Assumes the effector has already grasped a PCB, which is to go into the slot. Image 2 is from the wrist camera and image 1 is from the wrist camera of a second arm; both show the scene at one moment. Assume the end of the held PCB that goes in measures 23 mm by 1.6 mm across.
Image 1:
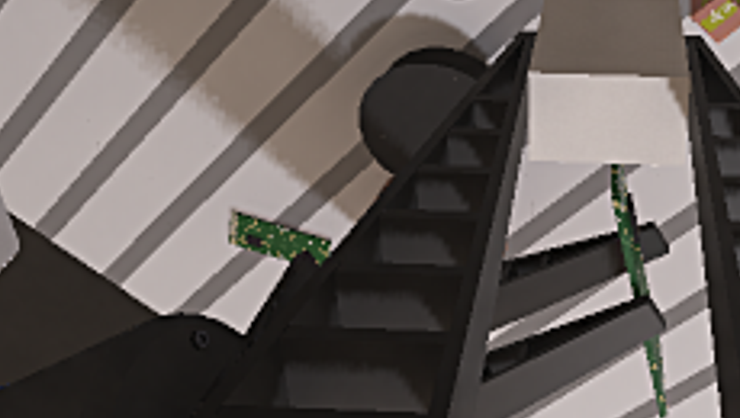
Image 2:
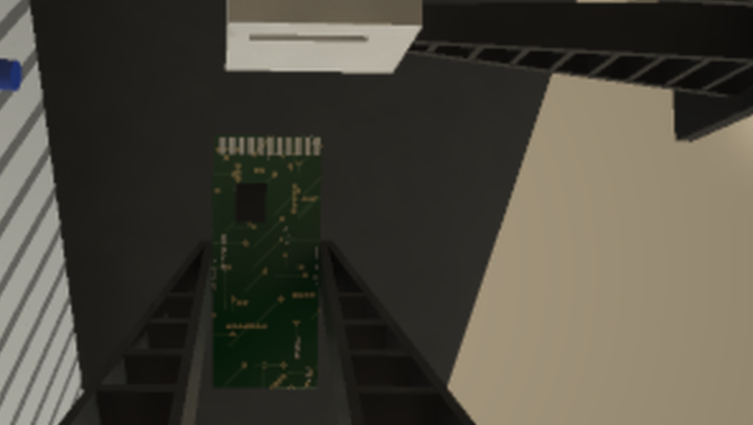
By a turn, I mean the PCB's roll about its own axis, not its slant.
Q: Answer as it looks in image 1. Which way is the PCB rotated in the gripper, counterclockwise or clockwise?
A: Counterclockwise
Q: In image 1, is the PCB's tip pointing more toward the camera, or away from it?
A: Toward
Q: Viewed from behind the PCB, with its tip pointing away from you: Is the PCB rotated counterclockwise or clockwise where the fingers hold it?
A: Clockwise
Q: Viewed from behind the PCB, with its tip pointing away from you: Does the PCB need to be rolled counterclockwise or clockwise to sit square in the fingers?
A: Counterclockwise
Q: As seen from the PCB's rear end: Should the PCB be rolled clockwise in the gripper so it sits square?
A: No
